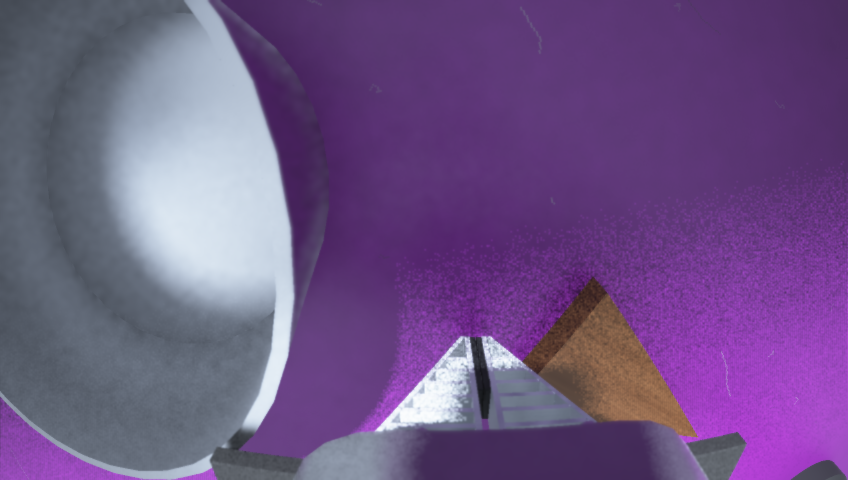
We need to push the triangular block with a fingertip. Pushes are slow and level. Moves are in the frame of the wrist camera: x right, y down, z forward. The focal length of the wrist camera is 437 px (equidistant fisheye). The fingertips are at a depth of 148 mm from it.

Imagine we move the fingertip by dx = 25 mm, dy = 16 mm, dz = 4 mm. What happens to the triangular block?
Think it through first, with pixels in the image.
The push goes from (474, 350) to (539, 385).
In the image, it goes mostly right.
The center of mass is at (608, 377).
The push's line passes below the center of mass.
Pushing right, below the center of mass, turns it counterclockwise.
Answer: It slides, and turns counterclockwise by about 10° (seen from above).
